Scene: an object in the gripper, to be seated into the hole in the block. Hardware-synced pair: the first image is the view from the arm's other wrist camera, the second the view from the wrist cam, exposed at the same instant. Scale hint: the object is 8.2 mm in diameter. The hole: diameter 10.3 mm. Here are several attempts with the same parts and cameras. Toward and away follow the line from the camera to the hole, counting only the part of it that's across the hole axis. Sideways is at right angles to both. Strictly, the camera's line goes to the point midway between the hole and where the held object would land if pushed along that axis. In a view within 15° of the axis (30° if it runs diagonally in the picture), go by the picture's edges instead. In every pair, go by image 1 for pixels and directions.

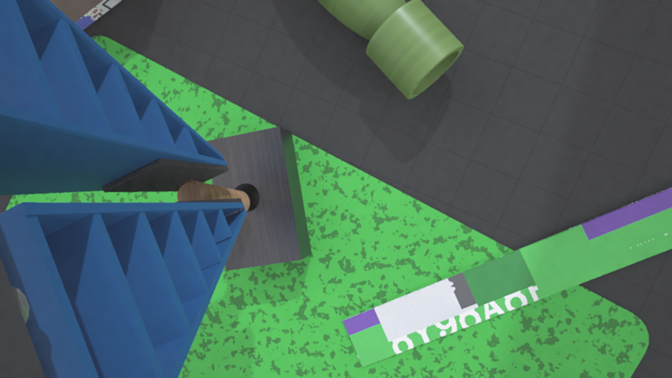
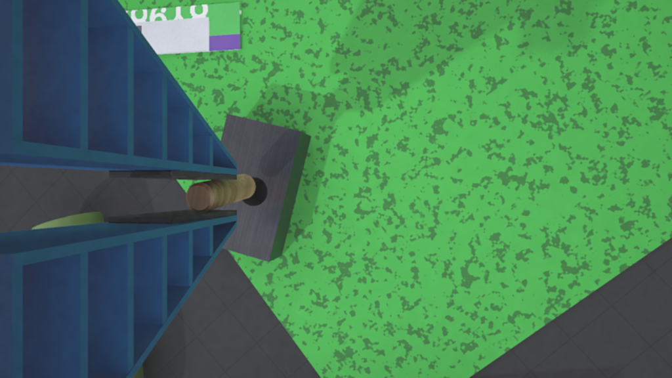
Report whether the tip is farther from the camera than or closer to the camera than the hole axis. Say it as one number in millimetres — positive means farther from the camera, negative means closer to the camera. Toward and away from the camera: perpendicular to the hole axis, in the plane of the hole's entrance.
-0.7

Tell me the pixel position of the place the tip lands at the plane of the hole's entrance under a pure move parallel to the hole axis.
(248, 202)

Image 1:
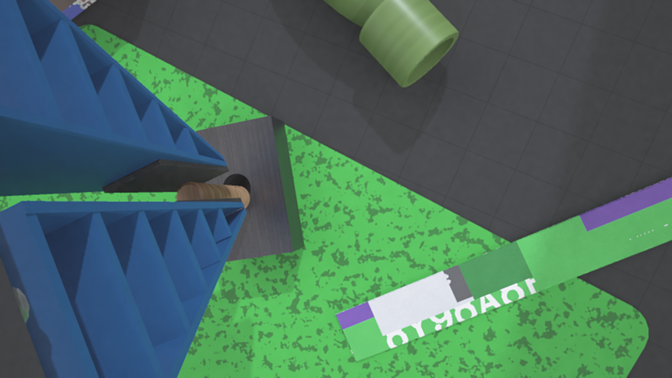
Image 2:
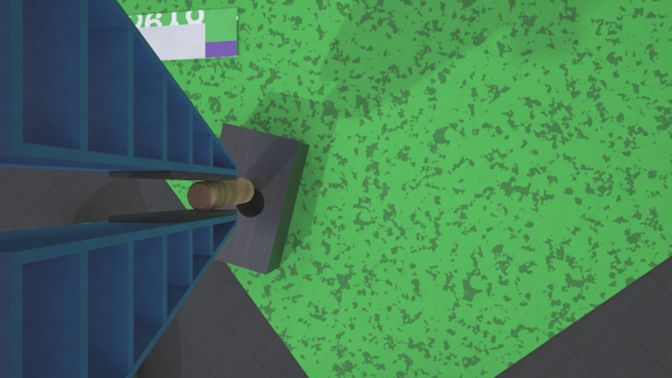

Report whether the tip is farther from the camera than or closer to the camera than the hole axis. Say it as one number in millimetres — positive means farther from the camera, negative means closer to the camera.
-2.5

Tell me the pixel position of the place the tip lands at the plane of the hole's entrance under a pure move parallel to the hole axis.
(243, 198)

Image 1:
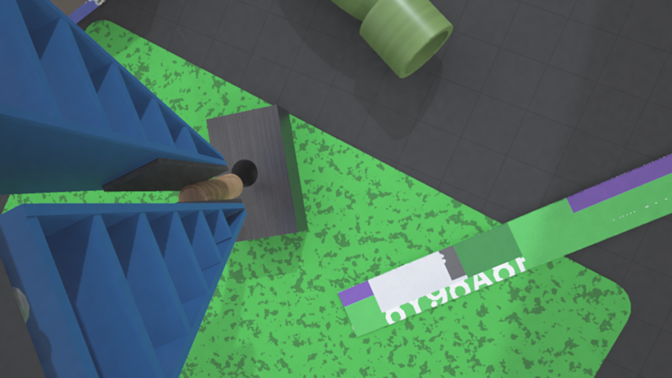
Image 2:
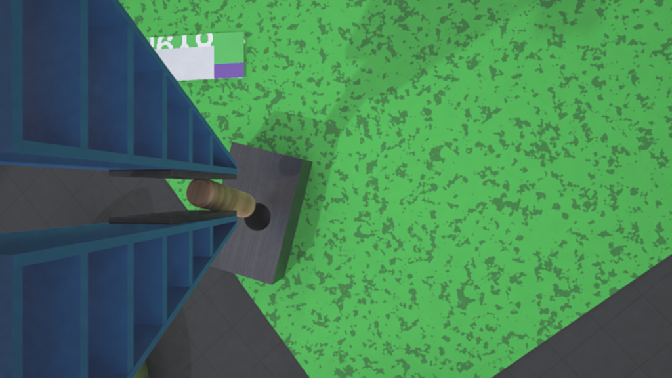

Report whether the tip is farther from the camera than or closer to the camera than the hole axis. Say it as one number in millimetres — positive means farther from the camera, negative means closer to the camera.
-1.4

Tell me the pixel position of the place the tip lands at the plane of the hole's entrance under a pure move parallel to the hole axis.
(247, 186)

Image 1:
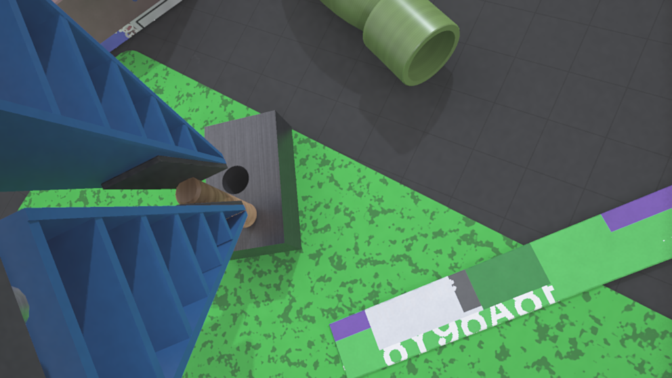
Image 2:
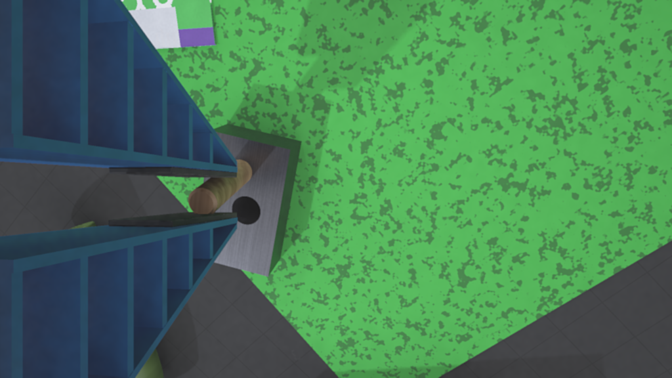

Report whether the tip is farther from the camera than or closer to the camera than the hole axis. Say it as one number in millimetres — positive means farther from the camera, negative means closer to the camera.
-10.4

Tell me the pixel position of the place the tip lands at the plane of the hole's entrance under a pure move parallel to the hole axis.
(247, 216)
